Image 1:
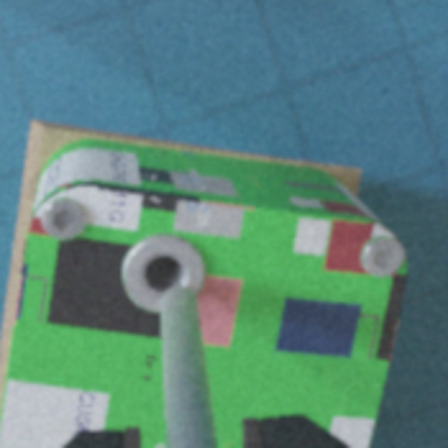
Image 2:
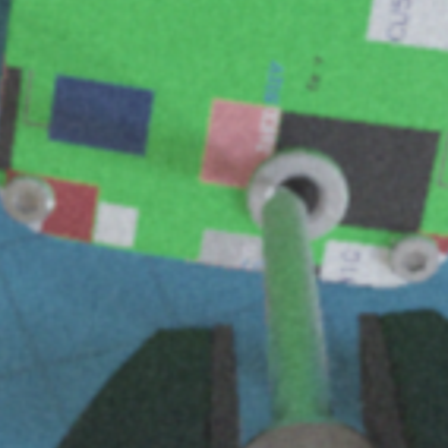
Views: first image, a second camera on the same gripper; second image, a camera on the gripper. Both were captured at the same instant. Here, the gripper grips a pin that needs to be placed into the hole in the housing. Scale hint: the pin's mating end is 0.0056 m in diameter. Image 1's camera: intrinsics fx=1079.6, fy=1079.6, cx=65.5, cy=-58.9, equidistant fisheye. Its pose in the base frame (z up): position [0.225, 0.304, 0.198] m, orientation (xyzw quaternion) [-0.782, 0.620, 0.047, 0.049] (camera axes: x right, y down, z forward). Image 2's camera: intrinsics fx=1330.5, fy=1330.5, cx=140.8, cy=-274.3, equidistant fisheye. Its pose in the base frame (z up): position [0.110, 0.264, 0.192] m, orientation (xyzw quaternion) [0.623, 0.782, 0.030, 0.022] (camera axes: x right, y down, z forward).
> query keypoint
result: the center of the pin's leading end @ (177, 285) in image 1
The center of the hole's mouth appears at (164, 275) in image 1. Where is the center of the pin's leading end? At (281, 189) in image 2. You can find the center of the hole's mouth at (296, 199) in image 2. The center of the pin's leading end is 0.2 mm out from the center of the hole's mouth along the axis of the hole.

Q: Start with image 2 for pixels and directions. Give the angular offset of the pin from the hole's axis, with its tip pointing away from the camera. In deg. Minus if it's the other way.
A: +2
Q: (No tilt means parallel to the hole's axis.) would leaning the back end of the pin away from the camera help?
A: yes
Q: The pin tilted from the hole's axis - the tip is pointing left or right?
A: Left
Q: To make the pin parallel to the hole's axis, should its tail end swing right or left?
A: Left
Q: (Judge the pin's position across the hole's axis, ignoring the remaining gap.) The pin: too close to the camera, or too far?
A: Too close
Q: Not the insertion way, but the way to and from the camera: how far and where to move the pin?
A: 1.6 mm farther from the camera
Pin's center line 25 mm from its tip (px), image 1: (183, 346)
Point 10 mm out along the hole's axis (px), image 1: (168, 295)
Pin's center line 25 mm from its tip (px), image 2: (288, 270)
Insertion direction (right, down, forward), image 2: [0.10, -0.06, 0.99]
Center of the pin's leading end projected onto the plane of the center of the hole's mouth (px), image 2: (281, 188)
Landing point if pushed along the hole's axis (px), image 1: (177, 284)
